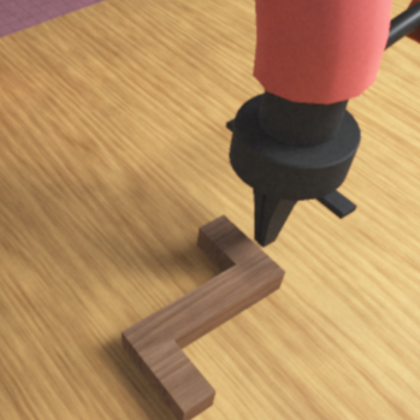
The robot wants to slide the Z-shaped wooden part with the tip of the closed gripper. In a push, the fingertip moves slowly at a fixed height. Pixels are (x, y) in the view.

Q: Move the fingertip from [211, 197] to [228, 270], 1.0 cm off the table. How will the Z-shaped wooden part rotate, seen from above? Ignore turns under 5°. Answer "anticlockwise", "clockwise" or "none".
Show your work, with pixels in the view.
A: In the view, it goes mostly down.
The center of mass is at [205, 308].
The push's line passes right of the center of mass.
Pushing down, right of the center of mass, turns it clockwise.
Answer: clockwise
